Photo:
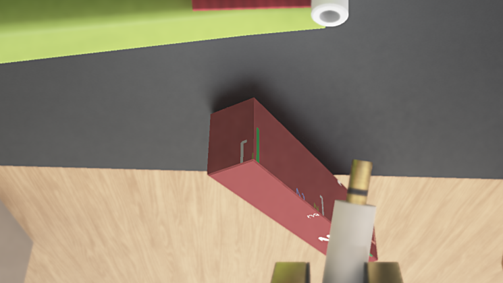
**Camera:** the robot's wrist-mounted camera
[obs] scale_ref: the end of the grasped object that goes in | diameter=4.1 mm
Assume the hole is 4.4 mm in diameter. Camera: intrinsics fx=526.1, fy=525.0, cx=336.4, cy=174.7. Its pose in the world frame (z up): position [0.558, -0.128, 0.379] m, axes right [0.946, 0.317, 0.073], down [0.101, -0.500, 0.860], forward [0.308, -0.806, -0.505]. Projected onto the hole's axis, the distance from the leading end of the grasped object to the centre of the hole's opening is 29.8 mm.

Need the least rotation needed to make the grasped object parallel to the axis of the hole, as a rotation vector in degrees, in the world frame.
[-21, 2, 1]
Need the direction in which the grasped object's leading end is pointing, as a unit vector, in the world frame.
[0.04, 0.56, -0.83]
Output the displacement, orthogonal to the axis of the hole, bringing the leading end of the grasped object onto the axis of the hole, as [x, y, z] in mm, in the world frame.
[-7.7, 2.3, 0.5]
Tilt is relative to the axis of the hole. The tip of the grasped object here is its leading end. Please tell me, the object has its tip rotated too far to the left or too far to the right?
Too far to the right.
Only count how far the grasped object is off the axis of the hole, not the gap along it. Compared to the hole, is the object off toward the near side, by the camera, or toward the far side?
Toward the far side, 4.8 mm.
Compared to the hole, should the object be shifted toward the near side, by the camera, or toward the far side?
Toward the near side, 4.8 mm.
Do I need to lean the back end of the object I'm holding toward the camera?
Yes.
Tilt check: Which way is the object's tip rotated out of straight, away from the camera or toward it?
The tip is rotated 19° toward the camera.
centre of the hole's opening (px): (329, 16)
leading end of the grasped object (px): (362, 160)
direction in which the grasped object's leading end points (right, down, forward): [0.15, -0.99, -0.02]
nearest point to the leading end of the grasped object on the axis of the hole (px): (329, 152)
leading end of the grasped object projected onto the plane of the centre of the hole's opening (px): (360, 29)
